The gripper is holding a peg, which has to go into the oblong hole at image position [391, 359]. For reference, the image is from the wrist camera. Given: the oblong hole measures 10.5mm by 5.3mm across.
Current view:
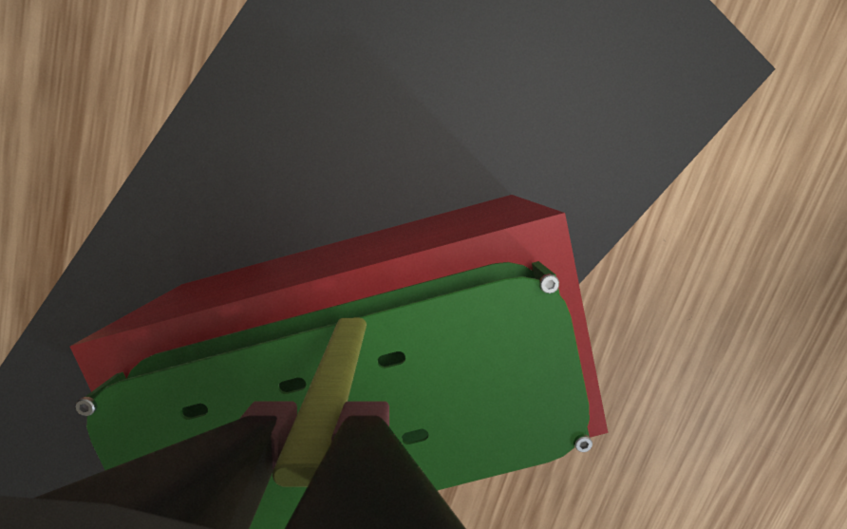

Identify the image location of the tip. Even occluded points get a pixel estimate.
(351, 324)
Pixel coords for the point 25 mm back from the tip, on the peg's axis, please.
(341, 353)
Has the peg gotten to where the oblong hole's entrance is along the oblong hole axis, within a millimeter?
no
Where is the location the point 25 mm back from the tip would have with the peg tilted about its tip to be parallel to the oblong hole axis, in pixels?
(341, 353)
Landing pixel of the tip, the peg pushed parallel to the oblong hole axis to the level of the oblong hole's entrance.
(354, 317)
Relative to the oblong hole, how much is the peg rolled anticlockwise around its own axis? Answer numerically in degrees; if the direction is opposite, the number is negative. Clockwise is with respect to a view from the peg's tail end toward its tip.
-15.1
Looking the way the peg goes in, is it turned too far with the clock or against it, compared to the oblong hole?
With it
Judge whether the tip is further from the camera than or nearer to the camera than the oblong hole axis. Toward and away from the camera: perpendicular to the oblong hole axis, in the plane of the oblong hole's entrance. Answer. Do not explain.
nearer
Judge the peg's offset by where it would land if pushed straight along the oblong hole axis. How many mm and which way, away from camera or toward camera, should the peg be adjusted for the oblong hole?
13.3 mm away from the camera.
